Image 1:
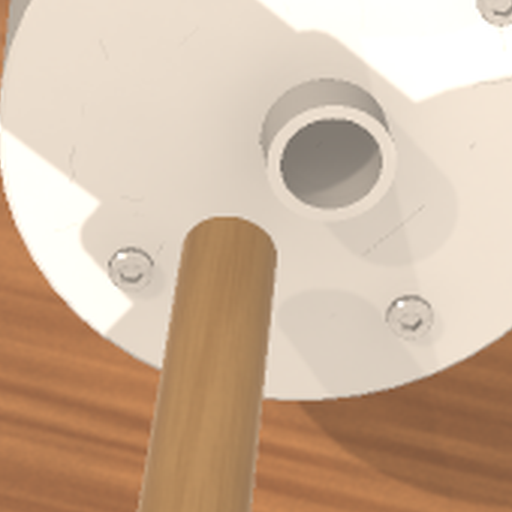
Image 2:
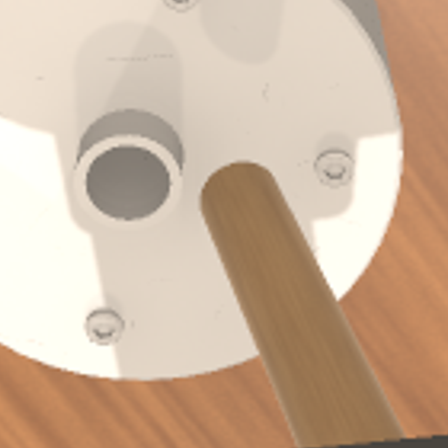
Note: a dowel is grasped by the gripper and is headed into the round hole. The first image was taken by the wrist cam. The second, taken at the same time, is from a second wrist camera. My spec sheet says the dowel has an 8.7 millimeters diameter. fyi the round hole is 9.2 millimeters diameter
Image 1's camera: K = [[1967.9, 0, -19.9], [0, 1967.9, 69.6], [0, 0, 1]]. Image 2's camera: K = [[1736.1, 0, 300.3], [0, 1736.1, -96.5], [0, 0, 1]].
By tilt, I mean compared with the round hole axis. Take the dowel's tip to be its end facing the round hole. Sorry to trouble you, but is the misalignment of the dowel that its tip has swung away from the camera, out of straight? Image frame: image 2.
Yes
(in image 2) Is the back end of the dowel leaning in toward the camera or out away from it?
toward
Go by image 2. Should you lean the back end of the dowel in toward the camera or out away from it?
away
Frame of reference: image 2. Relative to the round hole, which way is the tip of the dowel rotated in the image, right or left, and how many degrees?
Left, 12 degrees
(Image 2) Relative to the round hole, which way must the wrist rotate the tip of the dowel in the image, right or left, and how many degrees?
Right, 12 degrees
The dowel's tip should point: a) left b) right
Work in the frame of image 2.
b
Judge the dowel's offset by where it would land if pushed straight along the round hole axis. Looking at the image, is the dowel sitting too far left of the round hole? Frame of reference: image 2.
No
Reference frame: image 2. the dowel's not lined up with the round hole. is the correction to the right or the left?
to the left
